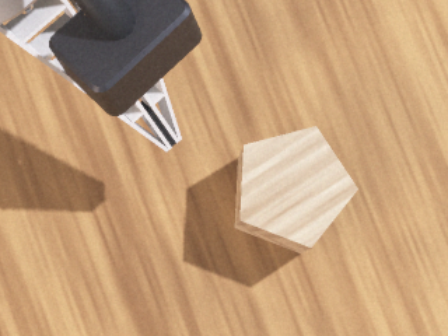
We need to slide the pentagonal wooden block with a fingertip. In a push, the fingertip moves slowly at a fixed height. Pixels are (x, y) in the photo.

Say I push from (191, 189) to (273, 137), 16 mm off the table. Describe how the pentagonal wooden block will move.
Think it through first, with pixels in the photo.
In the photo, it goes mostly right.
The center of mass is at (289, 190).
The push's line passes above the center of mass.
Pushing right, above the center of mass, turns it clockwise.
Answer: It slides, and turns clockwise by about 35° (seen from above).
